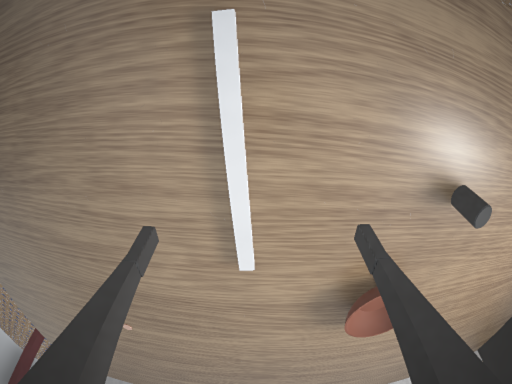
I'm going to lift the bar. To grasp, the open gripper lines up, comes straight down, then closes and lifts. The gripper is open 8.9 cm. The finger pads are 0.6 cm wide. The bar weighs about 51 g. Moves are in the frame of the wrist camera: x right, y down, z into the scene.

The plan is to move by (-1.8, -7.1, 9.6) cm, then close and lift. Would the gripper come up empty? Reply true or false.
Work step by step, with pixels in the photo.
Open fingertips: (182, 130) and (287, 128)
Their height above the table: 0.8 cm
Way in: clear.
The fingers overlap it by 0.5 cm from their tips.
Width at the pads: 1.6 cm
Once gripped, the pads press on it head-on.
Weight: about 51 g
Center of mass: (236, 162), 3.1 cm horizontally from the middle of where it's gripped
The pads can hold that.
Answer: false

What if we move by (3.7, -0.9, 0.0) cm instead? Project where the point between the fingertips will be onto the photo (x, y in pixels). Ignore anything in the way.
(341, 212)

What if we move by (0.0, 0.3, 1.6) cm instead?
(256, 236)
